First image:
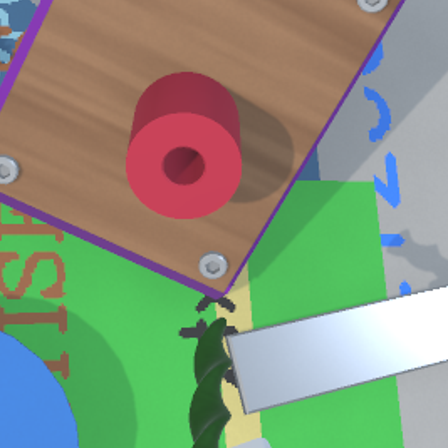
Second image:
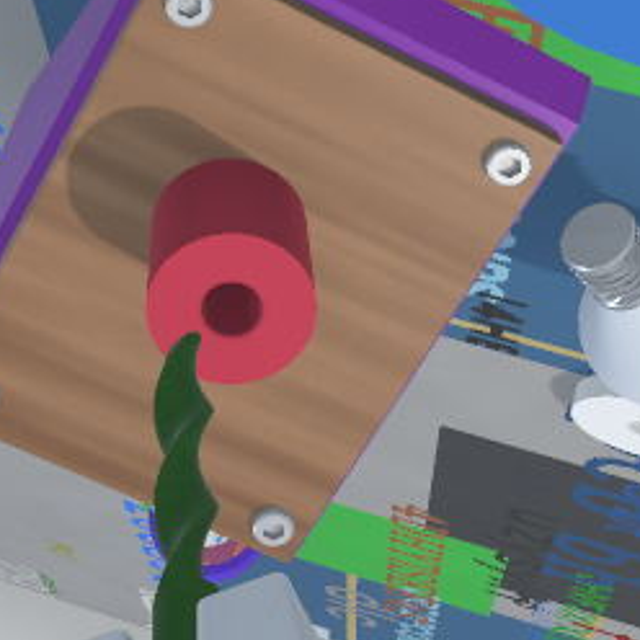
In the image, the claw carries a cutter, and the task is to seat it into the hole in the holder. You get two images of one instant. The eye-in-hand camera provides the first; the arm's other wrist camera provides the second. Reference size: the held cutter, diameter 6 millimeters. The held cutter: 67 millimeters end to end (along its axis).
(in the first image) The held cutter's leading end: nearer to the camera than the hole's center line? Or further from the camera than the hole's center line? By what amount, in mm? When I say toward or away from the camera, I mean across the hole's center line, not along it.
Further, 13.6 mm
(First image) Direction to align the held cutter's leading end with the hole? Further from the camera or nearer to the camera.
Nearer
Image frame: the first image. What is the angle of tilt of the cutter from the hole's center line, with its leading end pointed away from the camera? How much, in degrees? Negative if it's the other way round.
4
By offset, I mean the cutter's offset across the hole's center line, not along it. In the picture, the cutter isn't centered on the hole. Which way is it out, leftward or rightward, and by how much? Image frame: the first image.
Rightward, 6.0 mm
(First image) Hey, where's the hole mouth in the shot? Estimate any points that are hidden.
(183, 167)
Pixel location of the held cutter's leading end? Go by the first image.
(214, 331)
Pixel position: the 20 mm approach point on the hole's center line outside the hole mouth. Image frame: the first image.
(180, 214)
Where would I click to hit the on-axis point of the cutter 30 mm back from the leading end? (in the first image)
(209, 435)
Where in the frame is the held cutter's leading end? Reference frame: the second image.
(182, 352)
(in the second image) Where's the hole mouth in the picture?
(231, 310)
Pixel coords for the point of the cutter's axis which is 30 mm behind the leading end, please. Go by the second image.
(187, 544)
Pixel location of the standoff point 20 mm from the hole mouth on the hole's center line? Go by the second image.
(234, 394)
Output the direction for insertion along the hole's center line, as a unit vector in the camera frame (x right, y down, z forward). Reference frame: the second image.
[-0.02, -0.42, 0.91]
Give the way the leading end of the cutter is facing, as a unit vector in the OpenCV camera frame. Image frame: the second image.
[-0.05, -0.48, 0.87]
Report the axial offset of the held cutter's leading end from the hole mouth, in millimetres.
34.5 mm
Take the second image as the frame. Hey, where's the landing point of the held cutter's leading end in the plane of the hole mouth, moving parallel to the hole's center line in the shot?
(185, 209)
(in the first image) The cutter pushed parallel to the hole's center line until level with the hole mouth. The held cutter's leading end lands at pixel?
(214, 234)
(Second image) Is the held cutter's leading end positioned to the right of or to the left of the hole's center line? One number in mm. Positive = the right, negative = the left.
-5.5
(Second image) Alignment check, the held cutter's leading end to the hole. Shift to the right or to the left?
Right
